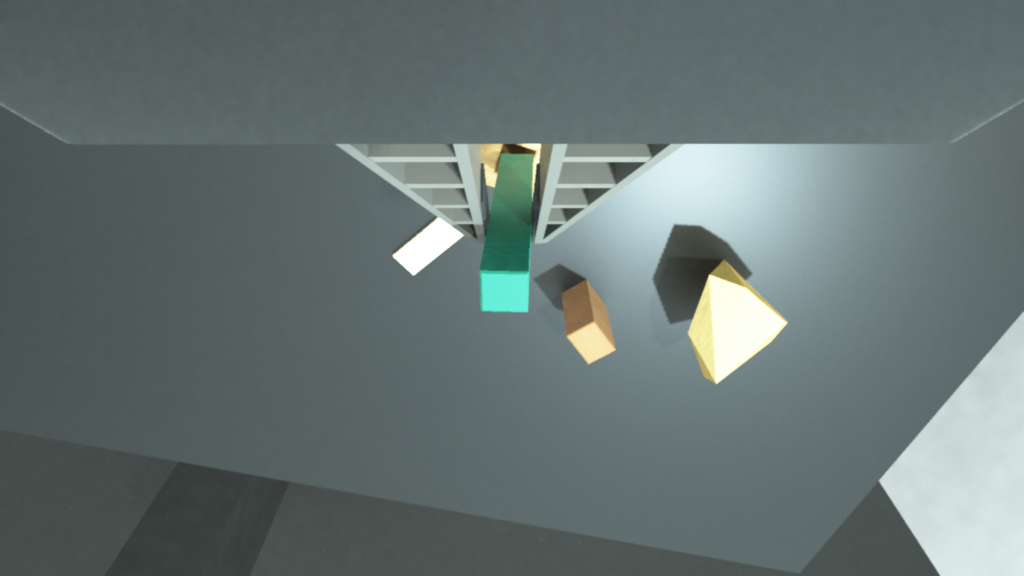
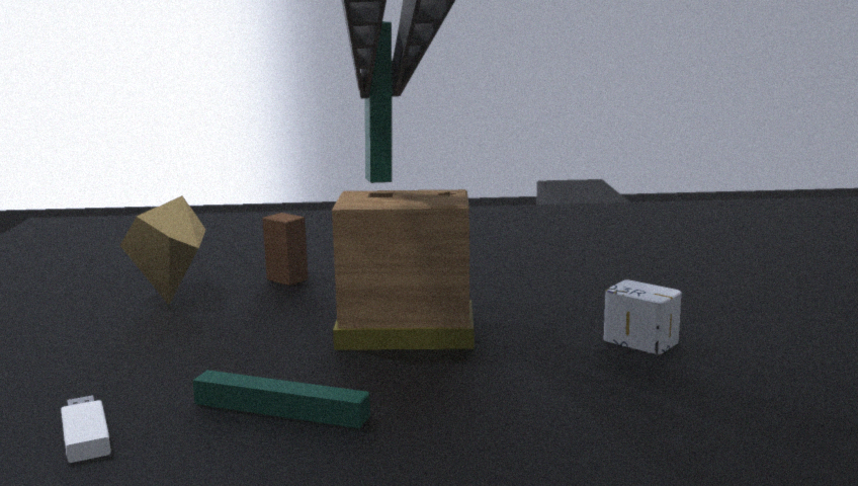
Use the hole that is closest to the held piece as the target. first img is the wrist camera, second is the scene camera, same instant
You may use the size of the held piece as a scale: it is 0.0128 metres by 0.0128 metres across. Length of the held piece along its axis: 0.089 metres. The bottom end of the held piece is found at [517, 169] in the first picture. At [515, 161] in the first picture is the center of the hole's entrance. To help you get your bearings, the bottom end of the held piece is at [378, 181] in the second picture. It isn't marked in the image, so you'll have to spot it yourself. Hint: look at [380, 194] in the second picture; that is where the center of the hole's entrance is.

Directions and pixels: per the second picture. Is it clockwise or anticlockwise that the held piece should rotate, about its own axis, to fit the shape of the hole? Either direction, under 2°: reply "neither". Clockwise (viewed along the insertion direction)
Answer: Clockwise
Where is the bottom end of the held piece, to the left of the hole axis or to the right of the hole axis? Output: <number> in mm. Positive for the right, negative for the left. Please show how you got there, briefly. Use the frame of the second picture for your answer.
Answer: Leading end at [378, 181], hole at [380, 194]
Gap along the axis ≈ 8.2 mm
Pushed straight in, it lands at [379, 194]
Its miss has a component of 1.7 px to the left
Scale that way ≈ 1.73 px/mm
Offset = 1.7 / 1.73 = 1.0 mm
Answer: -1.0
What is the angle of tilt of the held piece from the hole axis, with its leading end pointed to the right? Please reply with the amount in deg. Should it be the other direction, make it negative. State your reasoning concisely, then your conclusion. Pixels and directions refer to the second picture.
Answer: Leading end at [378, 181]
50 mm back along its center line: [378, 93]
If it were straight, that would be at [375, 93]
The difference has a component of 2.3 px to the right
At about 1.78 px/mm, that's 2.3 / 1.78 = 1.3 mm
Its rear end leans asin(1.3 / 50) = 1° that way, so its leading end points to the left
Answer: -1
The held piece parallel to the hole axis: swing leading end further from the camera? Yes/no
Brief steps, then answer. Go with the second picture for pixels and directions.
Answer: If it were straight, the held piece would be seen about 79° from end-on
It's seen about 81° from end-on
Its rear end leans 81 - 79 = 2° further from the camera, so its leading end points nearer to the camera
Answer: Yes
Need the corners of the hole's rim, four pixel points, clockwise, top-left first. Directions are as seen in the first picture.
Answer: [504, 140], [536, 151], [525, 181], [494, 171]
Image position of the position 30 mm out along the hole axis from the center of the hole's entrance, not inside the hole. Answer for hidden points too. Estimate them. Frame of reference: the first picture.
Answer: [514, 189]
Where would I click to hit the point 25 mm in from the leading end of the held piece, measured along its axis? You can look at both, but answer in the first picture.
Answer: [514, 194]
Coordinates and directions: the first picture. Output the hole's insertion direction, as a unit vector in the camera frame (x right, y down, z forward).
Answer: [0.02, -0.52, 0.86]
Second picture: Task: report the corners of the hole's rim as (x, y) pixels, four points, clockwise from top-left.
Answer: [370, 192], [393, 192], [391, 197], [368, 197]
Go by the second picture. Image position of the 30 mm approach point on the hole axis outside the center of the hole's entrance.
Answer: [379, 143]
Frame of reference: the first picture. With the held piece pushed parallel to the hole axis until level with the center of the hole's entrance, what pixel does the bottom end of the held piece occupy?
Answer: [517, 162]
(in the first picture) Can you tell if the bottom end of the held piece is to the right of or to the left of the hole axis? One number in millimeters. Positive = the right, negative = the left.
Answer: 1.0
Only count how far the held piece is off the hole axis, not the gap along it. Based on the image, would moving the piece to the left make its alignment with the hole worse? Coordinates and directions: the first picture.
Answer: No
